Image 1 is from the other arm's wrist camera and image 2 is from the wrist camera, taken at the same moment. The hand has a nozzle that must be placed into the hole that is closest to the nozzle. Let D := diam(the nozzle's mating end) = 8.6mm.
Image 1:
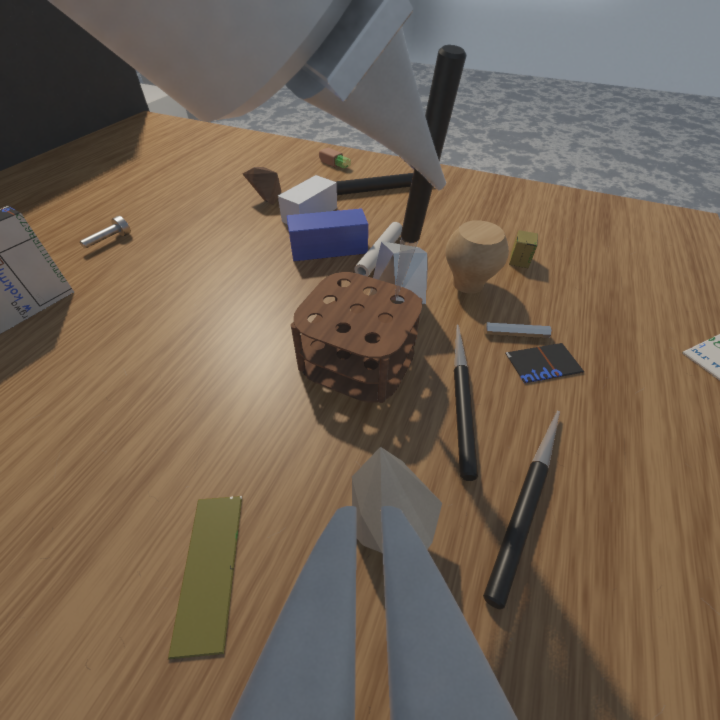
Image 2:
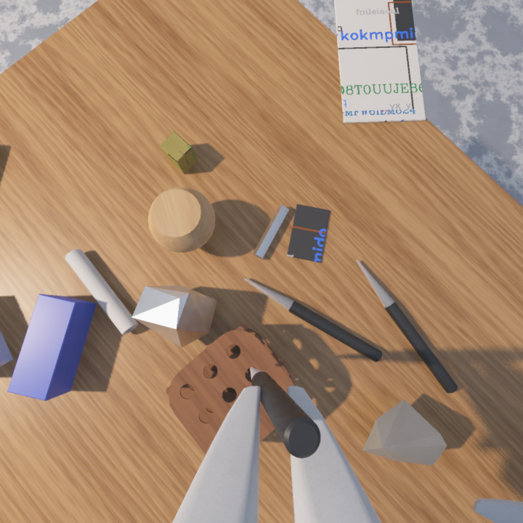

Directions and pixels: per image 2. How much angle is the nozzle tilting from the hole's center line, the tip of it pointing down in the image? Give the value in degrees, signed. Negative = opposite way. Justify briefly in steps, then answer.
Tip at (251, 368)
50 mm back along its center line: (263, 385)
If it were straight, that would be at (246, 387)
The difference has a component of 1.4 px up in the image
At about 2.4 px/mm, that's 1.4 / 2.4 = 0.6 mm
Its rear end leans asin(0.6 / 50) = 1° that way, so its tip points down in the image
Answer: 1
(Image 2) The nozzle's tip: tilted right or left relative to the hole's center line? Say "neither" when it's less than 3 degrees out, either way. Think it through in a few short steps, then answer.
Tip at (251, 368)
50 mm back along its center line: (263, 385)
If it were straight, that would be at (246, 387)
The difference has a component of 17.4 px right
At about 2.3 px/mm, that's 17.4 / 2.3 = 7.6 mm
Its rear end leans asin(7.6 / 50) = 9° that way, so its tip points left
Answer: Left
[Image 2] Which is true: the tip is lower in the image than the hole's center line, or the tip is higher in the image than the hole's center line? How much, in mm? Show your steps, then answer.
Tip at (251, 368), hole at (252, 374)
Gap along the axis ≈ 14.0 mm
Pushed straight in, it lands at (252, 364)
Its miss has a component of 10.0 px up in the image
Scale that way ≈ 1.66 px/mm
Offset = 10.0 / 1.66 = 6.0 mm
Answer: 6.0 mm higher
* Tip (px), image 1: (396, 296)
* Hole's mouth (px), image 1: (385, 317)
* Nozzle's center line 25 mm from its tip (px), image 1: (404, 263)
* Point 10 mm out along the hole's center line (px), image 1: (386, 304)
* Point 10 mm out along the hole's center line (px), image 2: (251, 377)
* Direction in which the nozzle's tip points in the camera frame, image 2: [-0.15, 0.16, 0.97]
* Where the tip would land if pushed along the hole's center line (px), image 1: (394, 314)
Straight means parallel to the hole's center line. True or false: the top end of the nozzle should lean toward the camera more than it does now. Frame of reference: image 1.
False
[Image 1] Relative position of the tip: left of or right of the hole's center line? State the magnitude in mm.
5.2 mm right
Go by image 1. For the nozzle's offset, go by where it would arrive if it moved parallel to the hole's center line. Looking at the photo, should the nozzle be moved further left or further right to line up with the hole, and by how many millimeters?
Further left, 5.2 mm
